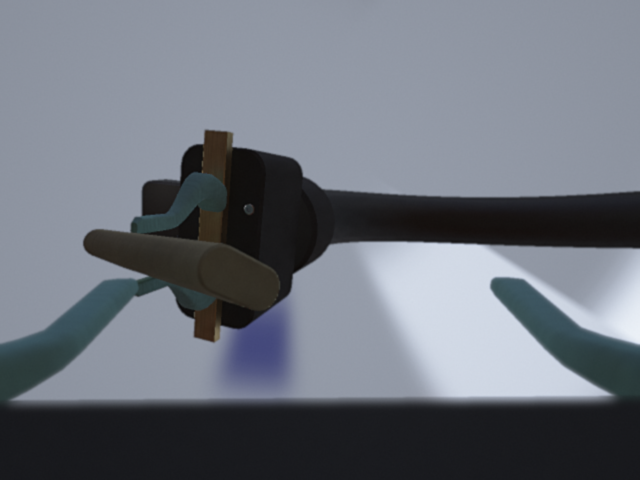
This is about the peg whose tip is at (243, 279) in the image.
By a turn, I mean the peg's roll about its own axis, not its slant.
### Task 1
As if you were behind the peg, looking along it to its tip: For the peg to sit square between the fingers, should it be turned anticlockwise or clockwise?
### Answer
Clockwise
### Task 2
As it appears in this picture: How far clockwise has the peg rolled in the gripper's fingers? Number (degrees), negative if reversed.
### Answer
28.0
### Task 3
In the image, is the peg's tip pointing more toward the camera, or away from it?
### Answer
Toward
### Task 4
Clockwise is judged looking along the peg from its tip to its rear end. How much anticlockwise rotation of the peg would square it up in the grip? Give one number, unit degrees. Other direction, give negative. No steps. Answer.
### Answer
28.0
